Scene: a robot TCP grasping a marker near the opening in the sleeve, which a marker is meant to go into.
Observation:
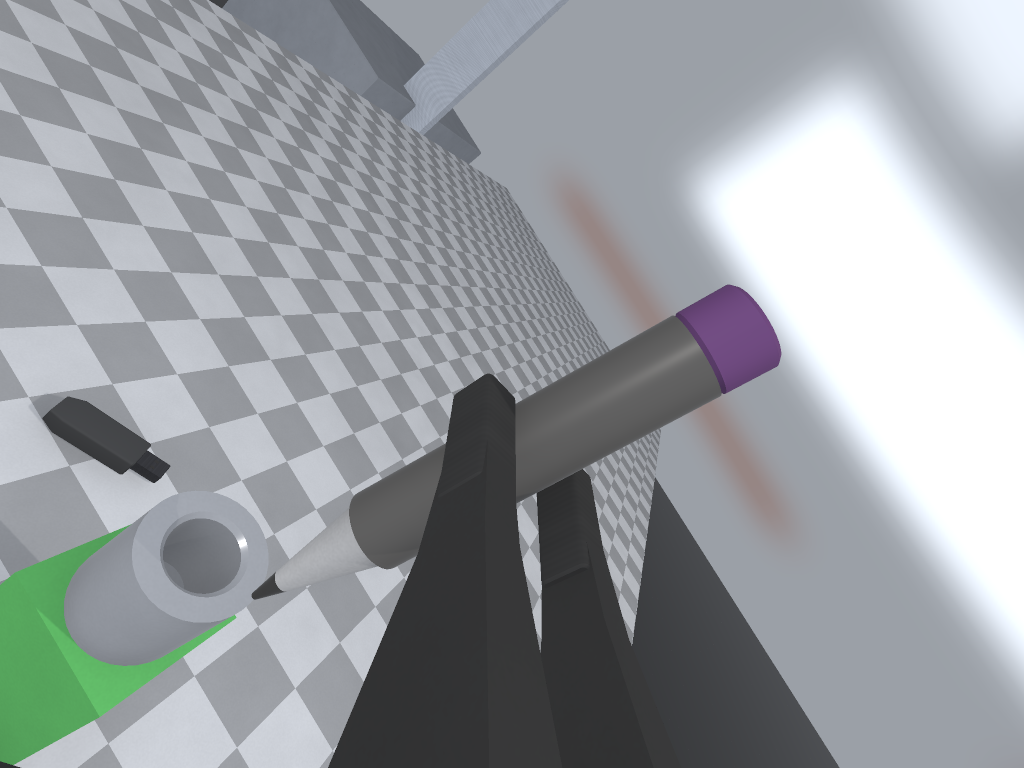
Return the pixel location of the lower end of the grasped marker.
(254, 595)

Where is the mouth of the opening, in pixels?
(207, 552)

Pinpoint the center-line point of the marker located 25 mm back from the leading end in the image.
(337, 550)

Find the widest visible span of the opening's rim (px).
78

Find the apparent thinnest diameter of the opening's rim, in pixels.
75

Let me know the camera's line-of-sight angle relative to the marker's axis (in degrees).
48

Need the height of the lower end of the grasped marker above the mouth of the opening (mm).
13.5

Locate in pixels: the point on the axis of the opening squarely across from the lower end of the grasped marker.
(238, 531)

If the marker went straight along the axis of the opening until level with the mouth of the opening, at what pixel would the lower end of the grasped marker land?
(221, 615)

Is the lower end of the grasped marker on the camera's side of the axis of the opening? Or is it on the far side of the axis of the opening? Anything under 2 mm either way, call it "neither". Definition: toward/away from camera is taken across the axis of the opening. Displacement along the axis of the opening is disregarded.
camera's side

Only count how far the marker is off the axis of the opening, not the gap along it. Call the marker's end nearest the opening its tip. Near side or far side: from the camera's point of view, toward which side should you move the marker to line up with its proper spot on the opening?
Far side

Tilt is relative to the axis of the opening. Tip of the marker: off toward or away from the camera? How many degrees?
Toward, 10°

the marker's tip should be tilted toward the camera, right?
no
